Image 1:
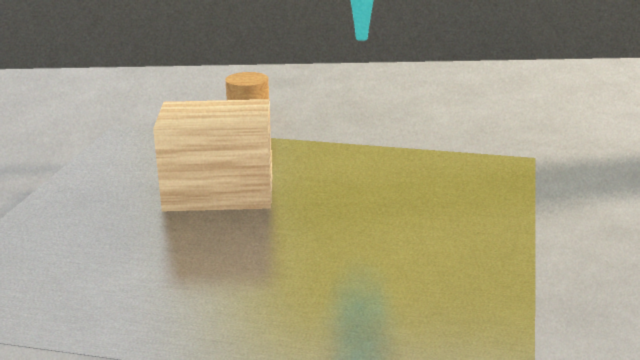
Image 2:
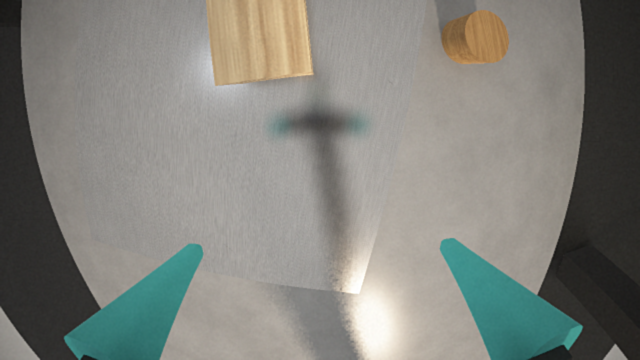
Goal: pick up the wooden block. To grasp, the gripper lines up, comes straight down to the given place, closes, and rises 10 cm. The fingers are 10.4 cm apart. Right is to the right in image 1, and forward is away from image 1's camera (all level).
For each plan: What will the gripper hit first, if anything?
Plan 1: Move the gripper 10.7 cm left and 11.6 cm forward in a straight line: Nothing
